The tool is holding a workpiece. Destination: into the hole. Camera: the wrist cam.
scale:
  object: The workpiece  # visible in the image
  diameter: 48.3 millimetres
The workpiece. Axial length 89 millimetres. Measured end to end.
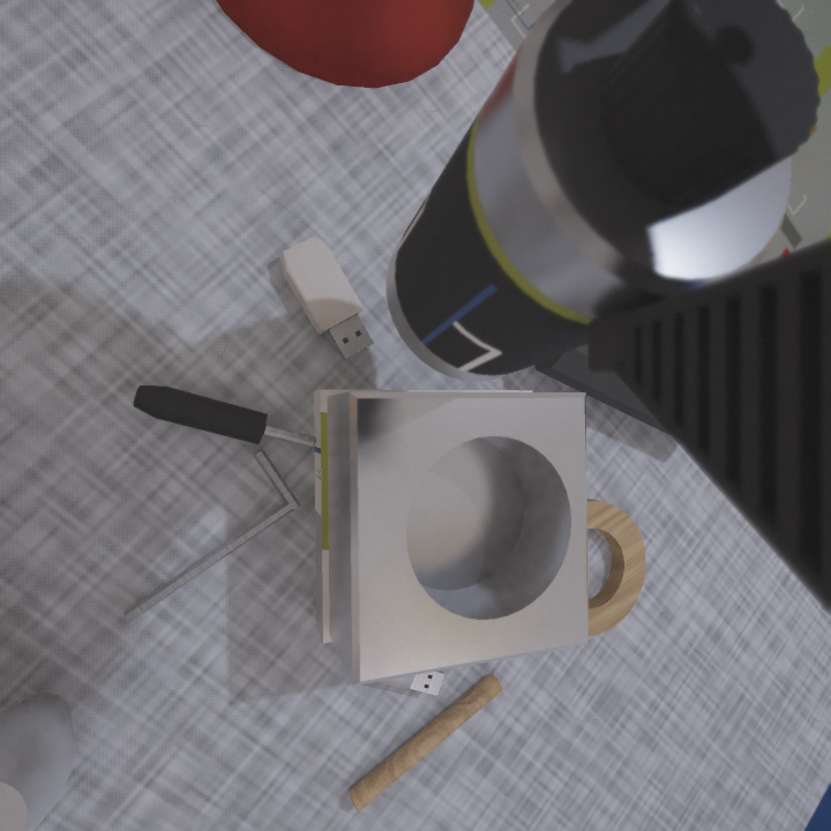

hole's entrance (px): (493, 527)
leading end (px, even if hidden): (468, 297)
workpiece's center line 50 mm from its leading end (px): (568, 213)
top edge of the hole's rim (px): (493, 436)
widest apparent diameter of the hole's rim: 185 px
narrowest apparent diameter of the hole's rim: 162 px
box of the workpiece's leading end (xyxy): [391, 220, 539, 374]
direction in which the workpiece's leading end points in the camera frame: [-0.28, 0.11, 0.95]
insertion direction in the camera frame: [-0.32, 0.00, 0.95]
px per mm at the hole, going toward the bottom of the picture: 3.4
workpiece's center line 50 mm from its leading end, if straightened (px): (578, 242)
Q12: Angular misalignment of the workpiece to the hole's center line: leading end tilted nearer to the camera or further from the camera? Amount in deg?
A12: further, 2 degrees
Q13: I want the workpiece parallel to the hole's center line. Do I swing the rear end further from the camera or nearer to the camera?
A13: further
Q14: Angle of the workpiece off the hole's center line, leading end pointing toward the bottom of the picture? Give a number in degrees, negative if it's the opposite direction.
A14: 6
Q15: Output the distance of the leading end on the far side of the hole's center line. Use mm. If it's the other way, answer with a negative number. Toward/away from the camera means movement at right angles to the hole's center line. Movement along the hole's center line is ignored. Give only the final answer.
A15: -10.3
